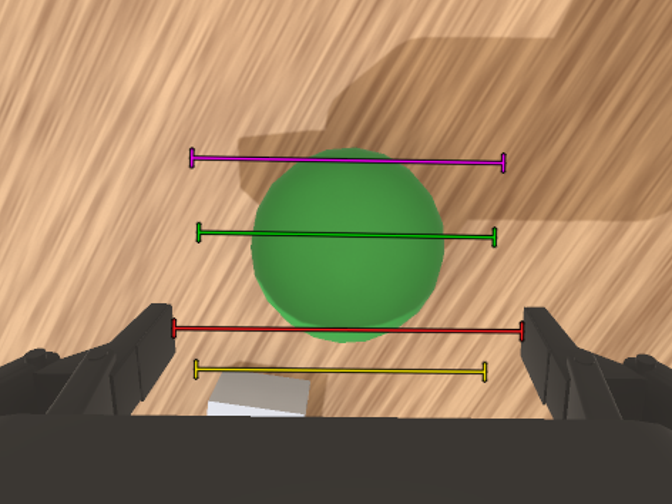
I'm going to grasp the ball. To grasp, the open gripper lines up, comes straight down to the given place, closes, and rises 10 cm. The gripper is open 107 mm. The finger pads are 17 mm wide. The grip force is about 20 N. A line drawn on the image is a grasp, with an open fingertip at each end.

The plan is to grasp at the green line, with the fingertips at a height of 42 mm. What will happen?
It's held firmly, and lifts cleanly.
